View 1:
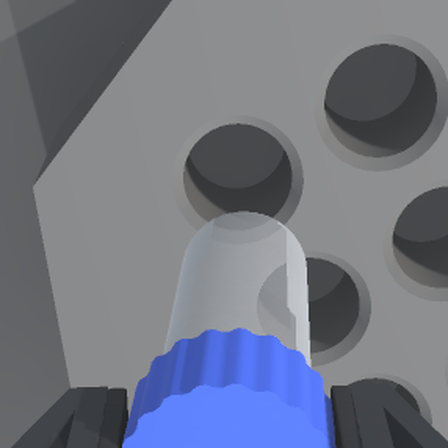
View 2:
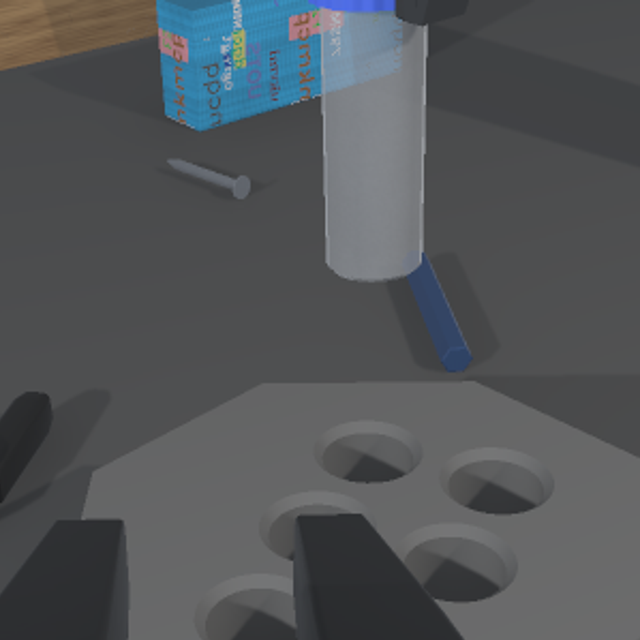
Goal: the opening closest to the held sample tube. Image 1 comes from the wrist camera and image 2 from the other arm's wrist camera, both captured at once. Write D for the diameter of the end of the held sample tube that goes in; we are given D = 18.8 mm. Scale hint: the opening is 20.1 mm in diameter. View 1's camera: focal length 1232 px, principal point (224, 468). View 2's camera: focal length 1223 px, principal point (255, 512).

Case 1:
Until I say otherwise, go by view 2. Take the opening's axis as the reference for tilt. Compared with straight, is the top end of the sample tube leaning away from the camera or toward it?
Away
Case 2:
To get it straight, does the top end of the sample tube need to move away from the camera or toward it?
Toward
